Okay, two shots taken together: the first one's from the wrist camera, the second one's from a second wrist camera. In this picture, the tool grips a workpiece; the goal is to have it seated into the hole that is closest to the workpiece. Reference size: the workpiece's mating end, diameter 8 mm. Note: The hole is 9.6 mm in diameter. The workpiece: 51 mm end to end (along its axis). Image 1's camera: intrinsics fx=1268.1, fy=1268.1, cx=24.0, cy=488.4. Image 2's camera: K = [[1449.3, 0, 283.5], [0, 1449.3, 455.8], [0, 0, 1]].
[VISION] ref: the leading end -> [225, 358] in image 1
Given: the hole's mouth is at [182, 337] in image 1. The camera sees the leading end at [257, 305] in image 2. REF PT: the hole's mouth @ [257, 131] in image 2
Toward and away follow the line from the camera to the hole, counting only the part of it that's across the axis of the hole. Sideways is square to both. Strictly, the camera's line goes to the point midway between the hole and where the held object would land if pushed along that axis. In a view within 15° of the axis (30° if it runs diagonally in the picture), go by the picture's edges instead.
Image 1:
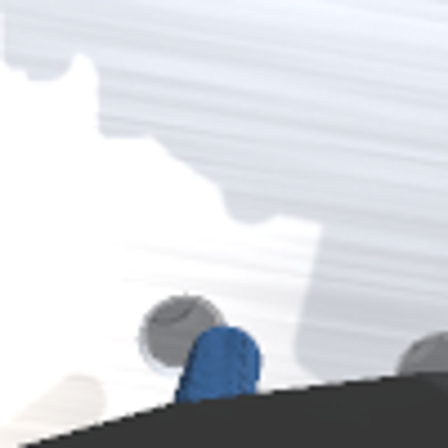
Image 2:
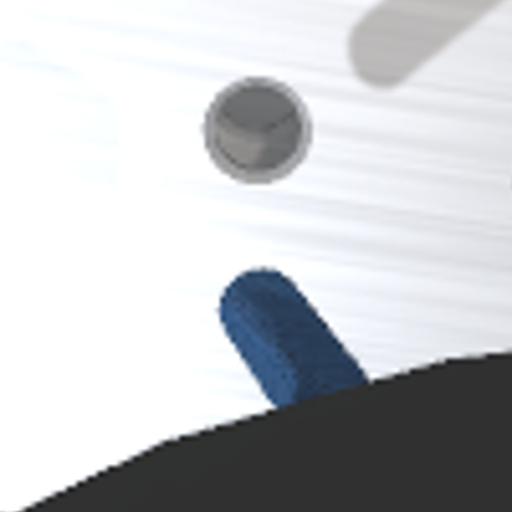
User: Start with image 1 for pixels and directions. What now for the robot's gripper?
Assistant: Swing the workpiece's tail end 13° to the right and 6° away from the viewer, pivoting on its leading end. Move the workpiece 3.7 mm to the left and 7.8 mm away from the viewer. Then guide it straight in.
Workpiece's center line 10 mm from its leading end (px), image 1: [215, 394]
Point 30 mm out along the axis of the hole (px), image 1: [218, 435]
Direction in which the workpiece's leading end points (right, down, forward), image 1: [0.23, -0.45, 0.86]
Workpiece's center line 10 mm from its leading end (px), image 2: [287, 346]
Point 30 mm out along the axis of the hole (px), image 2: [259, 220]
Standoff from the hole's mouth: 28.9 mm
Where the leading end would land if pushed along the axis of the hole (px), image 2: [256, 208]
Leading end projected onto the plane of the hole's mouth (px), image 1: [188, 274]
